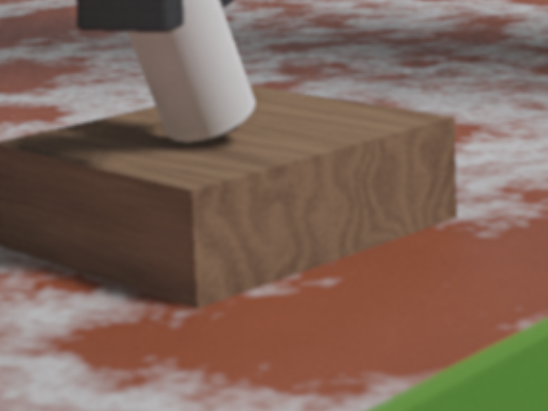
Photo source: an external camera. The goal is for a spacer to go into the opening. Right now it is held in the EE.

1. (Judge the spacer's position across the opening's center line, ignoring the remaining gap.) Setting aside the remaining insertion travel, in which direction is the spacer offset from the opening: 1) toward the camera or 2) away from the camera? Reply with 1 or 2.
1

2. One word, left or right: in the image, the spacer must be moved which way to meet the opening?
left

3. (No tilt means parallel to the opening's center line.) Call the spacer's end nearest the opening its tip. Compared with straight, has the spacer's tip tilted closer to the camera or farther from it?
Farther from the camera.

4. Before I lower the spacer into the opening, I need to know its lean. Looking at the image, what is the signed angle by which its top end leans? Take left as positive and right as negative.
16.0°

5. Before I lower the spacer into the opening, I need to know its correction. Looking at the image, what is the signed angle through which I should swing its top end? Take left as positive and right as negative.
-16.0°

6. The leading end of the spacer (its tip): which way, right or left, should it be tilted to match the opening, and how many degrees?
Left, 16.0°
